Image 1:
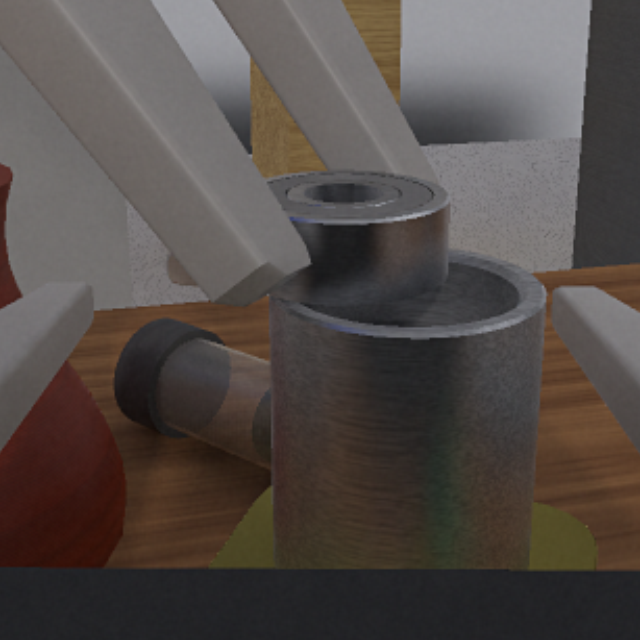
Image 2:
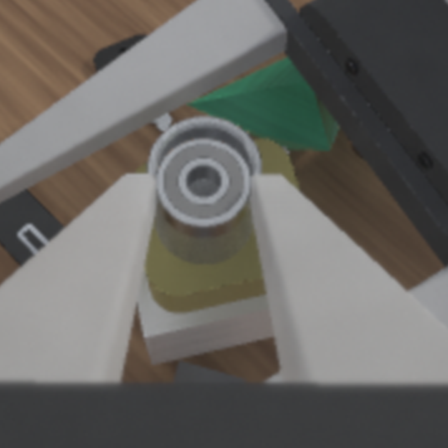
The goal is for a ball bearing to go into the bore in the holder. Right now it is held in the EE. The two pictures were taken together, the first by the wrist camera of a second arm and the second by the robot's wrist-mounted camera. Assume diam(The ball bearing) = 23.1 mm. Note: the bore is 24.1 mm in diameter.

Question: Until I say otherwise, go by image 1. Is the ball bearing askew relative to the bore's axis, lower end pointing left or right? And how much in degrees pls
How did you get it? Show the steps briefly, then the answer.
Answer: Lower end at [343, 270]
10 mm back along its center line: [343, 181]
If it were straight, that would be at [343, 181]
The difference has a component of 0.0 px left
At about 9.26 px/mm, that's 0.0 / 9.26 = 0.0 mm
Its rear end leans asin(0.0 / 10) = 0° that way
Final answer: 0 degrees

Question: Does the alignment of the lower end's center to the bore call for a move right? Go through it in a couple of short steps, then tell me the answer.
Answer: Lower end at [343, 270], bore at [406, 283]
Gap along the axis ≈ 0.2 mm
Pushed straight in, it lands at [343, 271]
Its miss has a component of 63.9 px left
Scale that way ≈ 9.18 px/mm
Offset = 63.9 / 9.18 = 7.0 mm
Final answer: yes

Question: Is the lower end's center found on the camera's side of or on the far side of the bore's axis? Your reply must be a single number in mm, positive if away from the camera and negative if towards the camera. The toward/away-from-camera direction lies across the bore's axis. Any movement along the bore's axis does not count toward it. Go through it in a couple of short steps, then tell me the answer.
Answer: Image 1: lower end at [343, 270], bore at [406, 283]
Image 2: lower end at [203, 195], bore at [204, 166]
Let g be the gap along the axis, d the offset away from image 1's camera, and s the offset to the right in image 1
s ≈ -7.0 mm
In image 1 it looks 1.3 mm out along the axis: 0.95 g + 0.32 d + 0.01 s = 1.3
In image 2 it looks -0.2 mm across the axis (right is positive): -0.88 d - 0.47 s = -0.2
Solving: g = 0.1 mm, d = 4.0 mm
Final answer: 4.0

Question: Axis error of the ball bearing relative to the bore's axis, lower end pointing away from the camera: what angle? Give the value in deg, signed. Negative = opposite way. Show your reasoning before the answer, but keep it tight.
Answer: Lower end at [343, 270]
10 mm back along its center line: [343, 181]
If it were straight, that would be at [343, 181]
The difference has a component of 0.0 px towards the camera
At about 2.15 px/mm, that's 0.0 / 2.15 = 0.0 mm
Its rear end leans asin(0.0 / 10) = 0° that way
Final answer: 0
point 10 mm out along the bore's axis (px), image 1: [409, 192]
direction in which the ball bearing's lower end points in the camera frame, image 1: [0.00, 0.95, 0.30]
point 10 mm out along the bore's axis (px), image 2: [205, 149]
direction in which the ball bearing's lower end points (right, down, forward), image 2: [-0.02, 0.44, 0.90]
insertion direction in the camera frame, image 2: [-0.02, 0.44, 0.90]
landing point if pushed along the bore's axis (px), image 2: [203, 195]
